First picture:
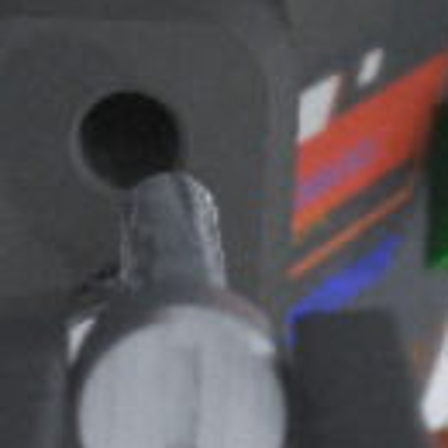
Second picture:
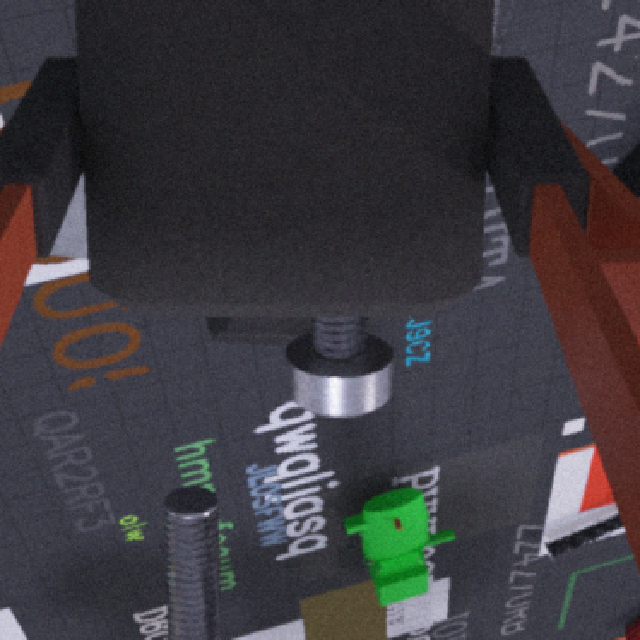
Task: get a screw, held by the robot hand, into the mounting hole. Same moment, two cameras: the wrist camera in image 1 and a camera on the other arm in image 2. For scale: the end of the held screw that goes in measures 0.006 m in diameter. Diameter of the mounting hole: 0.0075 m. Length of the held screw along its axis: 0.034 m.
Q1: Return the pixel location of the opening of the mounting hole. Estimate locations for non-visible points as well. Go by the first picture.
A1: [128, 143]
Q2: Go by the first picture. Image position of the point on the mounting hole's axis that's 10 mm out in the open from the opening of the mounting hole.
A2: [126, 182]
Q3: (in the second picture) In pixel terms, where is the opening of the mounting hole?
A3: [209, 274]
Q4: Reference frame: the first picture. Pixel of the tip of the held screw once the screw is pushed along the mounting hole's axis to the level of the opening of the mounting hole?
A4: [168, 115]
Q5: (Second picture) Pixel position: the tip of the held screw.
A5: [191, 499]
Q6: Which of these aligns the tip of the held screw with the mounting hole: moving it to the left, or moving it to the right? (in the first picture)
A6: Left
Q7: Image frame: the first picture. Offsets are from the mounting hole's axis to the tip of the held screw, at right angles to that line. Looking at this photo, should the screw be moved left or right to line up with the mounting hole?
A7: It should be moved left.
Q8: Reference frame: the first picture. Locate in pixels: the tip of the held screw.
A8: [168, 216]
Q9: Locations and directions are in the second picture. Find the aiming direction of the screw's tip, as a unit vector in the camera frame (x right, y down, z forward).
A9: [0.00, -0.97, -0.25]
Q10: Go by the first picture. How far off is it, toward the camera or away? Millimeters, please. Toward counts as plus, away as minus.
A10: +2.2 mm
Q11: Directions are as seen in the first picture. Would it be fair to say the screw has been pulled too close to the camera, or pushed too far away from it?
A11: pulled
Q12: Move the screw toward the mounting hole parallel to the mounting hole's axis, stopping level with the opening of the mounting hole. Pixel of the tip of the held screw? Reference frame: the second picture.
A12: [185, 285]
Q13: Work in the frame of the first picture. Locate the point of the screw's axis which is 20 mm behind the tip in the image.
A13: [176, 324]
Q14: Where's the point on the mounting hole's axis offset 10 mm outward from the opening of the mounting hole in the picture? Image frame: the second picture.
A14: [211, 363]
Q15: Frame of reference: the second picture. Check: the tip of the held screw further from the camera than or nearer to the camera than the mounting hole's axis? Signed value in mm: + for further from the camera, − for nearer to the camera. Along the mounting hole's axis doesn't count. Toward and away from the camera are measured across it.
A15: -2.6
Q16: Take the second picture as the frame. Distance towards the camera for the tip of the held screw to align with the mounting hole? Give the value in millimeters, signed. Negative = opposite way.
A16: -2.6
